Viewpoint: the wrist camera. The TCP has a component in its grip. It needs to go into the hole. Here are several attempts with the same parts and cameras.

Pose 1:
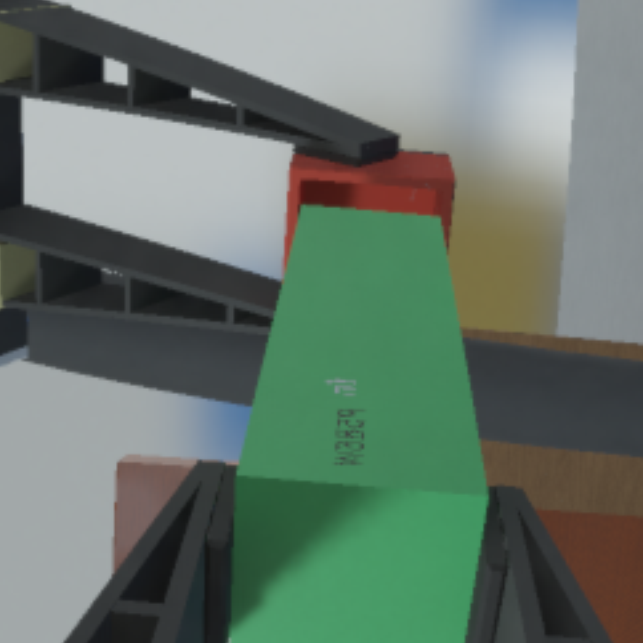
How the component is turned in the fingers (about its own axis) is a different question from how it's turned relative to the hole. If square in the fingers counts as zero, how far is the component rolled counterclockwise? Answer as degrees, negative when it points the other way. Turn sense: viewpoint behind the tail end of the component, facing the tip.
0
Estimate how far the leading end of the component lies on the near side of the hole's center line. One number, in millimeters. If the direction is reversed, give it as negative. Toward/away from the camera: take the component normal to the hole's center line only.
2
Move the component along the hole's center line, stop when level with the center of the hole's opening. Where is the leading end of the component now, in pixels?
(366, 241)

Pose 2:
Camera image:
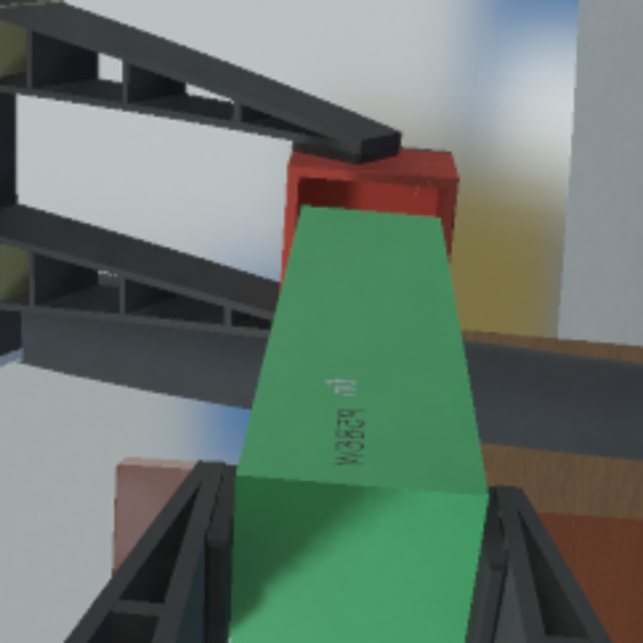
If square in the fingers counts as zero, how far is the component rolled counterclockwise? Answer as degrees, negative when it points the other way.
0
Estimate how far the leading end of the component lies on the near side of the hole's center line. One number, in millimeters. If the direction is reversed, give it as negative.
0
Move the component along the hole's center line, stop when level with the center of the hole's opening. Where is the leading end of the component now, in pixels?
(366, 252)

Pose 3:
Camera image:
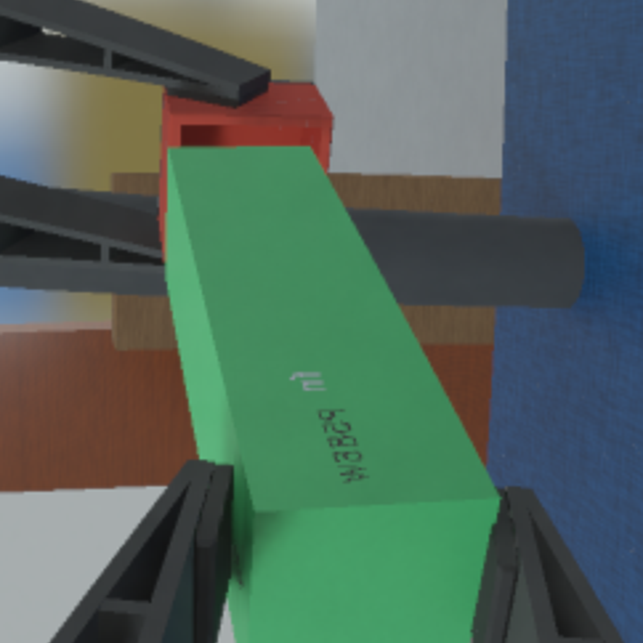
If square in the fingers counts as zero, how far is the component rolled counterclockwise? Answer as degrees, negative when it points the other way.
-1
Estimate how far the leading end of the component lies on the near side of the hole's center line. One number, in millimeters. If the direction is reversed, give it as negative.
9
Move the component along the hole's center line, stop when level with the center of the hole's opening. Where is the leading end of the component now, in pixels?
(220, 154)

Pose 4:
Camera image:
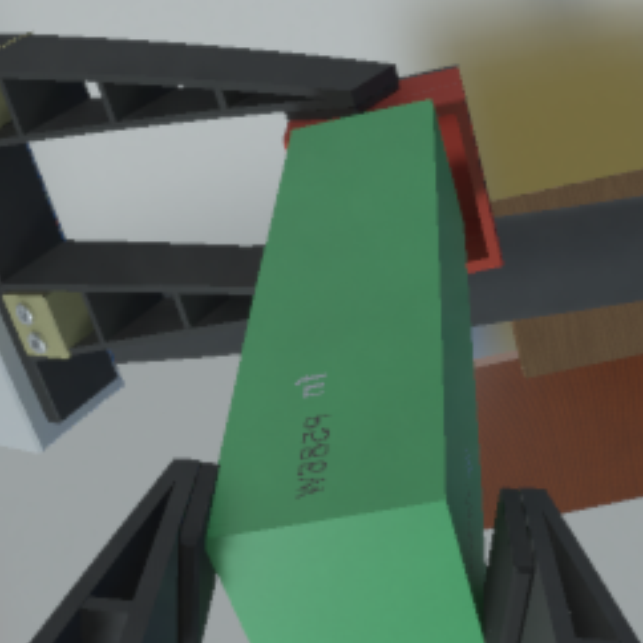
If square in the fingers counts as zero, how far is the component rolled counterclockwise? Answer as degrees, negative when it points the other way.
19
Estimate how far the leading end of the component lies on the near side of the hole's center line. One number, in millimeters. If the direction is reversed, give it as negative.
5
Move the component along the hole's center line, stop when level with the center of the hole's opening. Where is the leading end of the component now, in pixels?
(379, 173)

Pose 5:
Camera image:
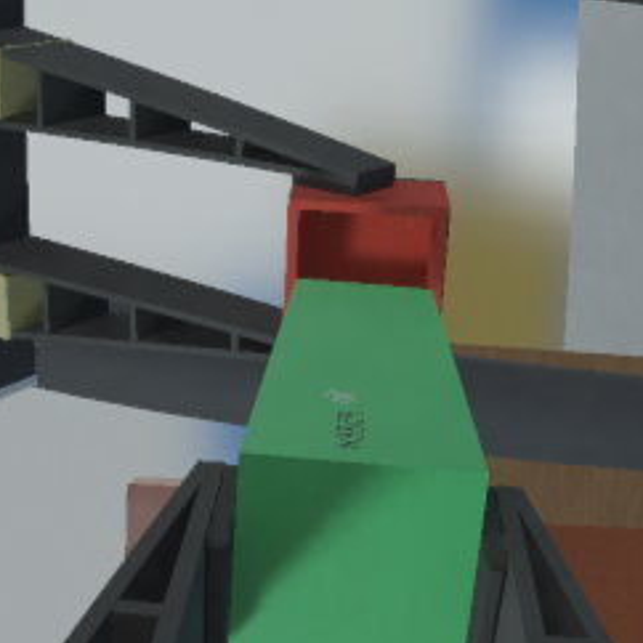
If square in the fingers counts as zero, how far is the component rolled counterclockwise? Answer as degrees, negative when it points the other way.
0
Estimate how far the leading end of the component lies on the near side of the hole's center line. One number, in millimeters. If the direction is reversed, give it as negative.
-5
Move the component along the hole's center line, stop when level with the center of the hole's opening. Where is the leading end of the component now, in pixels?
(360, 304)
